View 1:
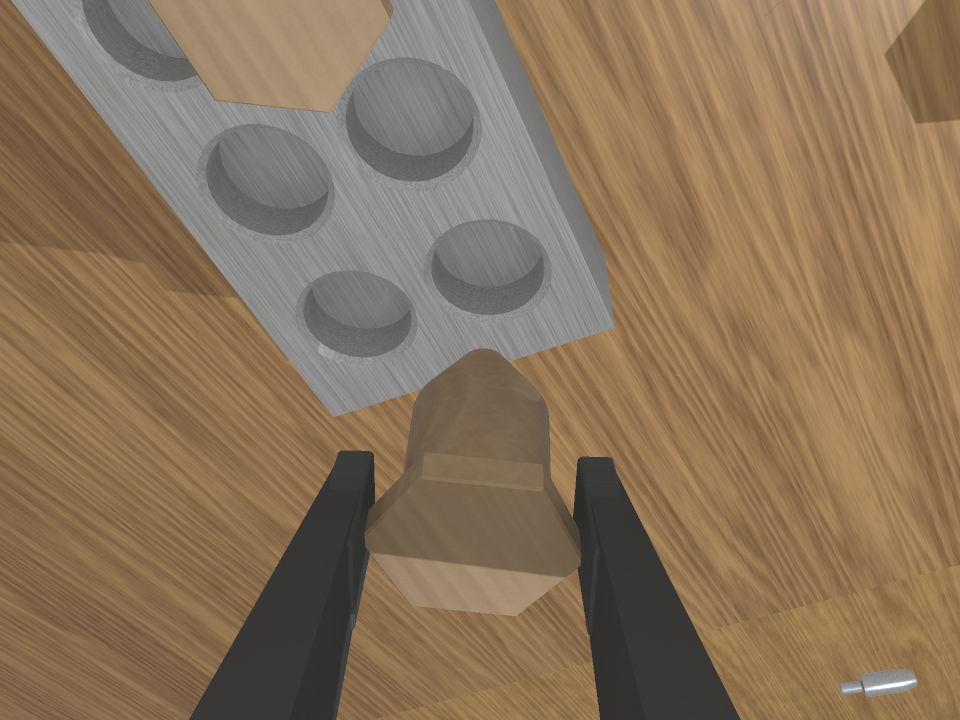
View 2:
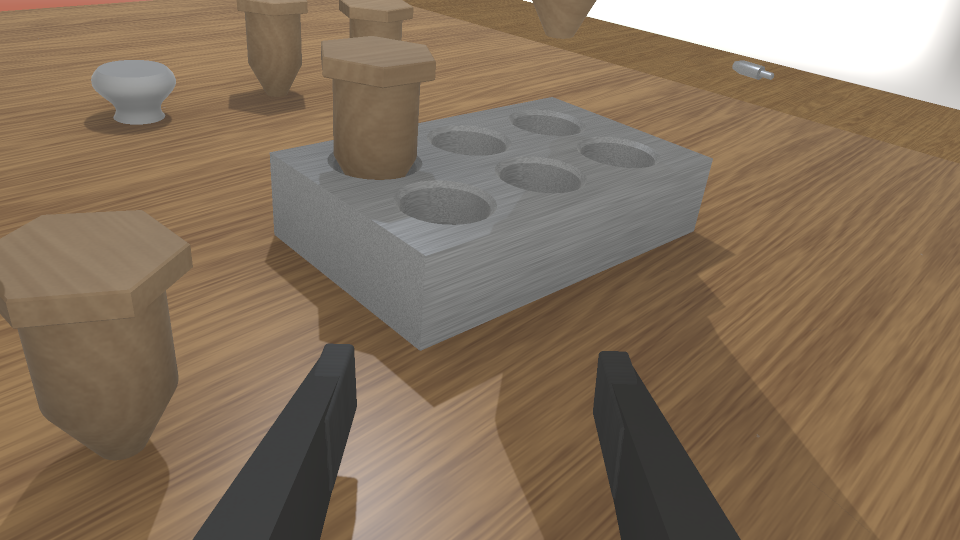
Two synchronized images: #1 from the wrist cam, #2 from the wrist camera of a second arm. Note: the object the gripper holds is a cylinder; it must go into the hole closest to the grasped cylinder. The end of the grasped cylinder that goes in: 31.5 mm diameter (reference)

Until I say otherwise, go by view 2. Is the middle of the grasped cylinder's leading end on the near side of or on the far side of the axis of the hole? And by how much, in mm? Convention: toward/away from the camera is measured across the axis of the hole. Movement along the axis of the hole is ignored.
Near side, 0.1 mm

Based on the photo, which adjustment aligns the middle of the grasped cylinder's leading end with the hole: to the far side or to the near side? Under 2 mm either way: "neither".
neither

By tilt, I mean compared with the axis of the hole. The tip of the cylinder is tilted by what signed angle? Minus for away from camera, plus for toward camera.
-2°

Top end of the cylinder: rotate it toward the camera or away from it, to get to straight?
Away

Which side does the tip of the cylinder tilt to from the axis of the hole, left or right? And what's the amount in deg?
Right, 2 degrees

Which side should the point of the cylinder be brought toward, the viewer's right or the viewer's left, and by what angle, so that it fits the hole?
The viewer's left, 2°
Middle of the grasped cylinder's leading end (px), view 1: [483, 367]
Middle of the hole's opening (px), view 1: [487, 274]
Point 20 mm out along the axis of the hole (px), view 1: [486, 318]
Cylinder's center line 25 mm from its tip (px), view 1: [479, 437]
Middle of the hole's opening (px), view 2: [547, 122]
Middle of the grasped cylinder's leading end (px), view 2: [559, 35]
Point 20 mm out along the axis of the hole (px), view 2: [553, 79]
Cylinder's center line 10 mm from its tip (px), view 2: [561, 11]
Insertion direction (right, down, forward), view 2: [-0.09, 0.86, 0.50]
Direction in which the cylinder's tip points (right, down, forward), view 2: [-0.04, 0.85, 0.53]
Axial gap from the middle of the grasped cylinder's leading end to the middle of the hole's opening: 39.6 mm
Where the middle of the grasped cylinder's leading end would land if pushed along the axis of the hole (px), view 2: [547, 122]
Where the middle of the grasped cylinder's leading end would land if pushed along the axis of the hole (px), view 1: [487, 274]
